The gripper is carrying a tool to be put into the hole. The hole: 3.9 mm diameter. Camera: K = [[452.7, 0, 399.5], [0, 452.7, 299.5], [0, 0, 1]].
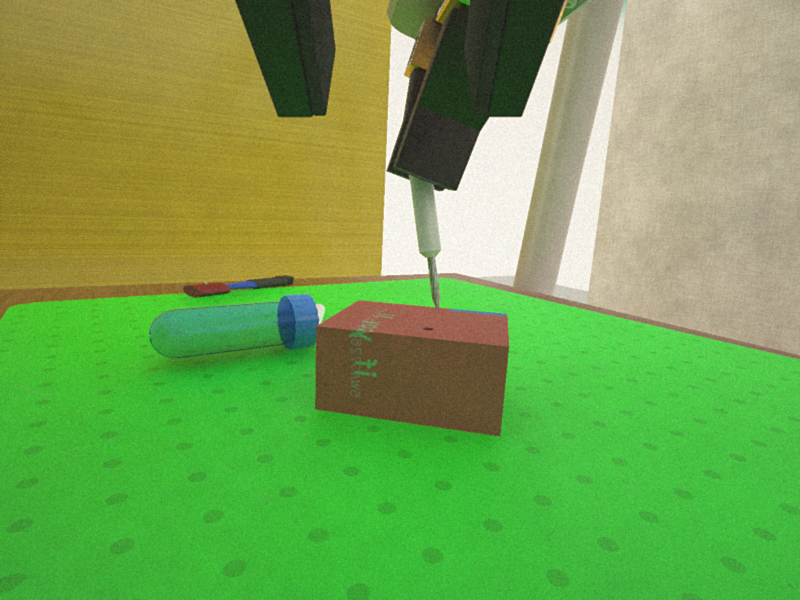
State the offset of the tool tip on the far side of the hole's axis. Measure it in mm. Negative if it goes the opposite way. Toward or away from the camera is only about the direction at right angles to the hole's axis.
+0.5
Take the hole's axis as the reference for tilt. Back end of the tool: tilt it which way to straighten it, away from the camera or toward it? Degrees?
Toward the camera, 9°
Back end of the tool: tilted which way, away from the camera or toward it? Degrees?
Away from the camera, 9°
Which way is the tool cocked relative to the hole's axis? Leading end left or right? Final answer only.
right
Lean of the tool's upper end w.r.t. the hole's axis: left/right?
left
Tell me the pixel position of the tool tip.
(437, 311)
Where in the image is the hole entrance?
(428, 329)
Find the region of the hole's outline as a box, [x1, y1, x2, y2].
[422, 327, 433, 330]
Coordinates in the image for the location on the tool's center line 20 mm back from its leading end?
(430, 253)
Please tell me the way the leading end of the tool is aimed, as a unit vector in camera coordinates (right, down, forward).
[0.13, 0.99, 0.03]
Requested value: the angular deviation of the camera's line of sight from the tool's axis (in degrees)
86
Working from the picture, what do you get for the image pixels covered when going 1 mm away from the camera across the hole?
0.7
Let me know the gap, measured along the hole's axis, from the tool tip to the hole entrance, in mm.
6.5
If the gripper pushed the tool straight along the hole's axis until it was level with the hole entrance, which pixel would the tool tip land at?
(436, 329)
